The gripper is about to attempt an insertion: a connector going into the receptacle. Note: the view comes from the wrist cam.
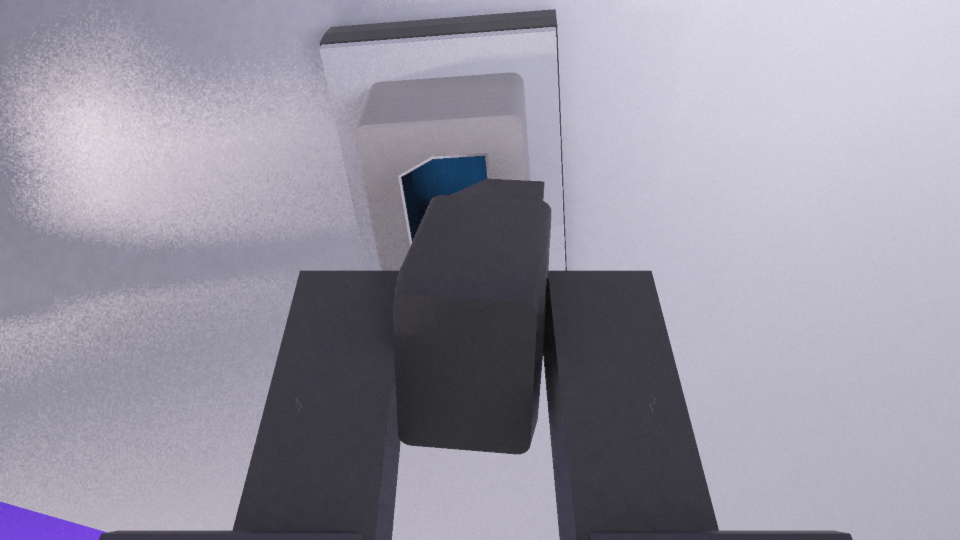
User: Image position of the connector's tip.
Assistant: [495, 238]
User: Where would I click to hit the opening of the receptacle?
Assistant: [448, 209]
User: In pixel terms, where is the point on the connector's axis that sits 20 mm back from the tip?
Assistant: [481, 300]
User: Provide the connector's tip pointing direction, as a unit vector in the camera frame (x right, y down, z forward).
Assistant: [0.11, -0.44, 0.89]
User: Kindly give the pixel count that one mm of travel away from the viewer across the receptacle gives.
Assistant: 4.9
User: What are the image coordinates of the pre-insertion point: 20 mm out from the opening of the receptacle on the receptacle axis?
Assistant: [439, 279]
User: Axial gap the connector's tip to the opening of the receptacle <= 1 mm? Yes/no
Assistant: No
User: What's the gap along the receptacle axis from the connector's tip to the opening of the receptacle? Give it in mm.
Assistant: 15.9 mm
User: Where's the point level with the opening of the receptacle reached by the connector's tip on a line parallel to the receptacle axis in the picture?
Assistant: [498, 186]
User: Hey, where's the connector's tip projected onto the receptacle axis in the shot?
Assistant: [441, 263]
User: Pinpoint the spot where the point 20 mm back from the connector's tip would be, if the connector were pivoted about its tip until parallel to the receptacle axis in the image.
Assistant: [492, 322]
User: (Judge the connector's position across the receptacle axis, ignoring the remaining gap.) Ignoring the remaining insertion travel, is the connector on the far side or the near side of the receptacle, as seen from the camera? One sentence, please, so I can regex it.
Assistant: It is on the near side.
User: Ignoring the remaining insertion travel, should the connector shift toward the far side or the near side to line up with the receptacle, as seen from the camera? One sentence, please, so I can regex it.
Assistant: It should shift toward the far side.
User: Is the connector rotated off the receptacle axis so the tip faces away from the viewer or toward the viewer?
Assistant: Away
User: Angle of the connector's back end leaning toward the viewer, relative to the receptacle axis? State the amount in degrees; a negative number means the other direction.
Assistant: 10
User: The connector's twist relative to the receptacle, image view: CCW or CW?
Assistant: CW
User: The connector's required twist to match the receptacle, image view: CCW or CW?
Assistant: CCW
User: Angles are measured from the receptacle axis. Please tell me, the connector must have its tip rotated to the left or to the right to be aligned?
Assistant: To the left.
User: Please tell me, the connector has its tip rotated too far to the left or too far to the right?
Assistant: Too far to the right.
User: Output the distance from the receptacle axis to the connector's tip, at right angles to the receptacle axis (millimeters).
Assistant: 9.8
